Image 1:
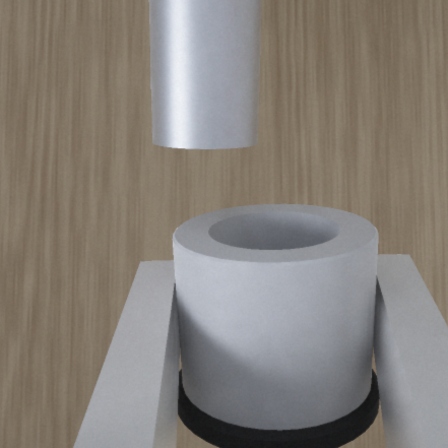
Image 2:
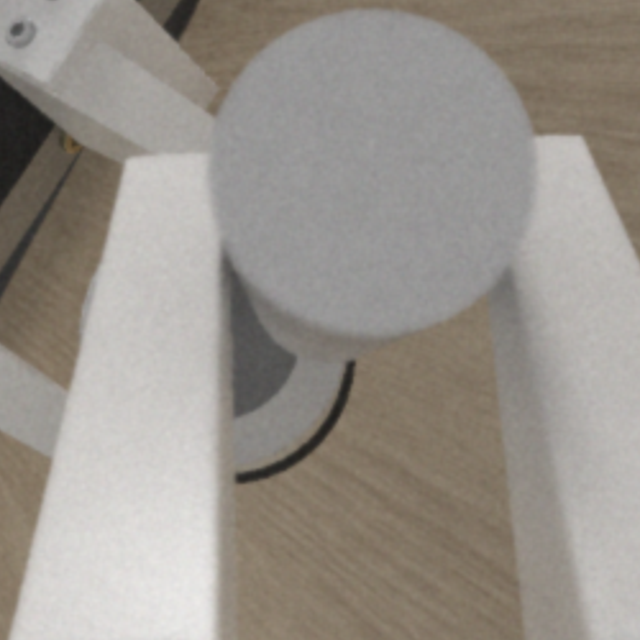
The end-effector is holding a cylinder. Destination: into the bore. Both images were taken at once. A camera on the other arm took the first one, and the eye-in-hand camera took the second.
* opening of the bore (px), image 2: x=213, y=332
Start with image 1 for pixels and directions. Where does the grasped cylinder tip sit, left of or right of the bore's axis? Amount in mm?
left, 11 mm
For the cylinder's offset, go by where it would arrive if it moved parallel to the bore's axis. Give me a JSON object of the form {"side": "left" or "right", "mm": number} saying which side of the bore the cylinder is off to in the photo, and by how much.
{"side": "left", "mm": 11}
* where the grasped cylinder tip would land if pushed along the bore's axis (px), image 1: x=208, y=215
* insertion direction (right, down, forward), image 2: [0.07, 0.18, 0.98]
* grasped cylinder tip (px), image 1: x=205, y=142
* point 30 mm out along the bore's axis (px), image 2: x=195, y=303
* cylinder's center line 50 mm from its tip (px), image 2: x=344, y=244
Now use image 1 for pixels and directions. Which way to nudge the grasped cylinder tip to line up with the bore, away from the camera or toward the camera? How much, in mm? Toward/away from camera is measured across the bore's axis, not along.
toward, 9 mm
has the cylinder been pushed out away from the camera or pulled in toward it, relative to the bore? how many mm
pushed out away from the camera, 9 mm
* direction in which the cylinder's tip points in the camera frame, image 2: [0.05, 0.11, 0.99]
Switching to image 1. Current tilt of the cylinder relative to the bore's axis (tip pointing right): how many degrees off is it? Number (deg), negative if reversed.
-3
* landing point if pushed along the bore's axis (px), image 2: x=328, y=298
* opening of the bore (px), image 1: x=273, y=229
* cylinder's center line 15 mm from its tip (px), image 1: x=205, y=46
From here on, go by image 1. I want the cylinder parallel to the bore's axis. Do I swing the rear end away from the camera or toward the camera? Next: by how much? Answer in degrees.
toward, 3°
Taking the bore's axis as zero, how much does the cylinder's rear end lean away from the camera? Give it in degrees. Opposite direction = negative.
+3
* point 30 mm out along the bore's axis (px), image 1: x=271, y=26
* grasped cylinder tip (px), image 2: x=329, y=284
